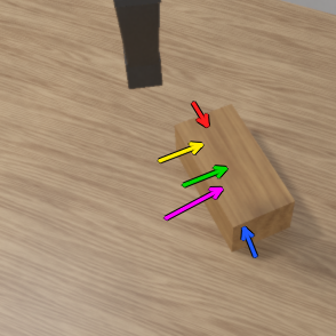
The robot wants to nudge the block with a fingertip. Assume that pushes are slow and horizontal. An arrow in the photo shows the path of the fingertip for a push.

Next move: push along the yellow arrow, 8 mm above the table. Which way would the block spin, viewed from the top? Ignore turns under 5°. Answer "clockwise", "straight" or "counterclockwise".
clockwise
